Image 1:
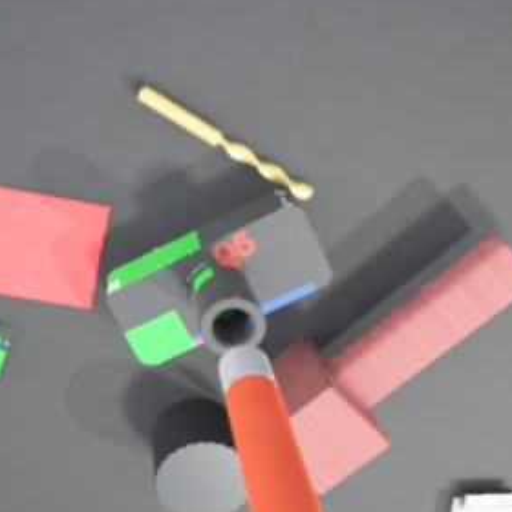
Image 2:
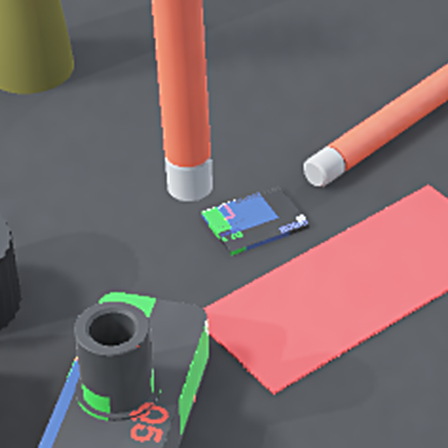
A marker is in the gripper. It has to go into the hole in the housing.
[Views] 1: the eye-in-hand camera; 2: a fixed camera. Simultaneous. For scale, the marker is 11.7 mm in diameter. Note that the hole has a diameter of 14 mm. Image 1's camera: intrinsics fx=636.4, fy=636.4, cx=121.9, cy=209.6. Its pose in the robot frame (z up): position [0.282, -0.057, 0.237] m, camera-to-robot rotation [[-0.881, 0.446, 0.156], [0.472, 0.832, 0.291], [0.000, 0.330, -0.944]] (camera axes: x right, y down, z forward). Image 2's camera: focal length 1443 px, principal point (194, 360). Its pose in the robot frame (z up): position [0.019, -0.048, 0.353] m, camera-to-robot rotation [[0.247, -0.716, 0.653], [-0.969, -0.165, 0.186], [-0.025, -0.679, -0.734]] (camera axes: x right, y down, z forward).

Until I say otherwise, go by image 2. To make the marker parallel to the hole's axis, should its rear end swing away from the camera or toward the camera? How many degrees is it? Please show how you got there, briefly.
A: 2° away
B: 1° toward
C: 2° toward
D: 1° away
If it were straight, the marker would be seen about 50° from end-on
It's seen about 52° from end-on
Its rear end leans 52 - 50 = 2° away from the camera, so its leading end points toward the camera
Answer: C
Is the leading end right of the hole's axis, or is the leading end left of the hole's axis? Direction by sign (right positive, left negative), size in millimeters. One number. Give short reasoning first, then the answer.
Leading end at (190, 189), hole at (112, 326)
Gap along the axis ≈ 61.4 mm
Pushed straight in, it lands at (196, 351)
Its miss has a component of 82.3 px right
Scale that way ≈ 3.4 px/mm
Offset = 82.3 / 3.4 = 24.2 mm
Answer: +24.2
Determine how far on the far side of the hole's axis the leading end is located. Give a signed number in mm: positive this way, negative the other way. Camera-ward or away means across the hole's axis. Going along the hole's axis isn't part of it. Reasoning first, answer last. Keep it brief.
Image 2: leading end at (190, 189), hole at (112, 326)
Image 1: leading end at (243, 363), hole at (232, 327)
Let g be the gap along the axis, d the offset away from image 2's camera, and s the offset to the right in image 2
s ≈ 24.2 mm
In image 2 it looks 33.5 mm out along the axis: 0.7 g + 0.71 d - 0.03 s = 33.5
In image 1 it looks -0.3 mm across the axis (right is positive): -0.89 d - 0.46 s = -0.3
Solving: g = 61.2 mm, d = -12.2 mm
Answer: -12.2
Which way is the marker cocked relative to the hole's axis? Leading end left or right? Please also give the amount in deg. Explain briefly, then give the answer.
Leading end at (190, 189)
50 mm back along its center line: (178, 22)
If it were straight, that would be at (184, 26)
The difference has a component of 5.6 px left
At about 4.25 px/mm, that's 5.6 / 4.25 = 1.3 mm
Its rear end leans asin(1.3 / 50) = 1° that way, so its leading end points right
Answer: 1° right
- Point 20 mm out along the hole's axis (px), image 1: (243, 360)
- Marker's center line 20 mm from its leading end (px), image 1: (259, 421)
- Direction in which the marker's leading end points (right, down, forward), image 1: [0.01, -0.37, 0.93]
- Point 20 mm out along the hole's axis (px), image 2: (107, 278)
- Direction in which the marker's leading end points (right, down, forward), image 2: [0.05, 0.70, 0.71]
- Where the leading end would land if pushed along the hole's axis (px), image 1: (209, 258)
